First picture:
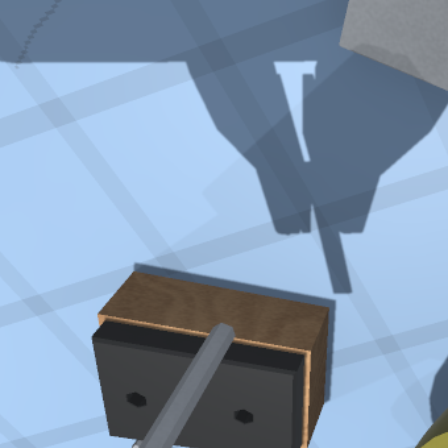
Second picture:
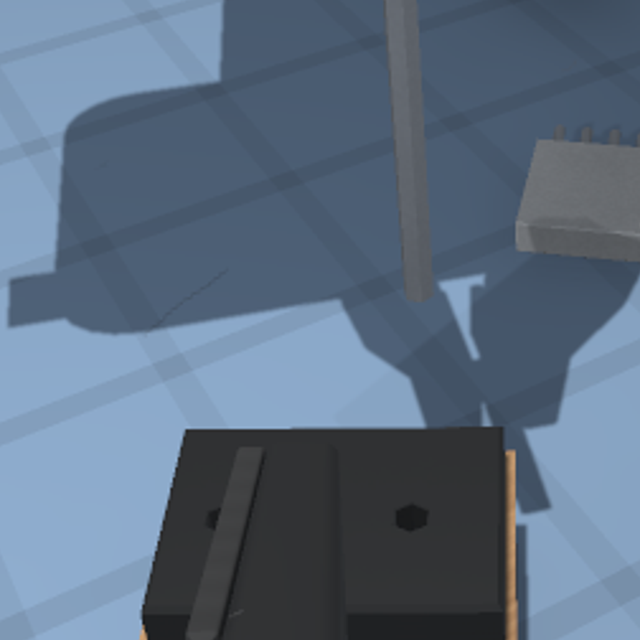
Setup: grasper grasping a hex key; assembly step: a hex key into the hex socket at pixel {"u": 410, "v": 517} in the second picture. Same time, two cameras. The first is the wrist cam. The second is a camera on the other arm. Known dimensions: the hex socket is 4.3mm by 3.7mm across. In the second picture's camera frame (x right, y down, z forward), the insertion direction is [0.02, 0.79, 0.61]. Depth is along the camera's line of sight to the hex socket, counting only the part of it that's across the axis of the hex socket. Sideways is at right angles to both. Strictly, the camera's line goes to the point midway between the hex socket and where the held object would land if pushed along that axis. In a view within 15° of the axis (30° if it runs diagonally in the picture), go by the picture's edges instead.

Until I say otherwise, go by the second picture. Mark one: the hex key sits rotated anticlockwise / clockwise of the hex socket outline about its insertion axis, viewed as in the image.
anticlockwise
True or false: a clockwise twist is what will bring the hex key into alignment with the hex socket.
True
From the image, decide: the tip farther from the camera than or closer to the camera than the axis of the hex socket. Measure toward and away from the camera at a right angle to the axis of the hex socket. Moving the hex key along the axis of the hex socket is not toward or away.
farther
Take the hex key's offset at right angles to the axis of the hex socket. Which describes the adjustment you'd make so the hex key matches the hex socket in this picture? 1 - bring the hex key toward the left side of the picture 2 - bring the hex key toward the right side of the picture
1
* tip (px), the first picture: (224, 330)
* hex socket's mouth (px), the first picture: (243, 416)
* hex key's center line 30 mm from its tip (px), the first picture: (157, 444)
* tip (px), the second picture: (419, 294)
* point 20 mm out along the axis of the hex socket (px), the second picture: (401, 392)
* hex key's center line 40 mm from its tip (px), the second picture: (401, 22)
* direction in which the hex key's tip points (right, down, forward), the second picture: [0.02, 0.79, 0.61]
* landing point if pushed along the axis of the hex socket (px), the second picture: (422, 342)
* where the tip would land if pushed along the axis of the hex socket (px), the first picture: (239, 305)
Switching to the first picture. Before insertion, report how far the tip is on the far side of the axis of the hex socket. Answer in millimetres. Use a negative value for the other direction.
-28
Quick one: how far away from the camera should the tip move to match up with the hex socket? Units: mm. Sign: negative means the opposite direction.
28
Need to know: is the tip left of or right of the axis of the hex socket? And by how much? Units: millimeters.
left, 11 mm
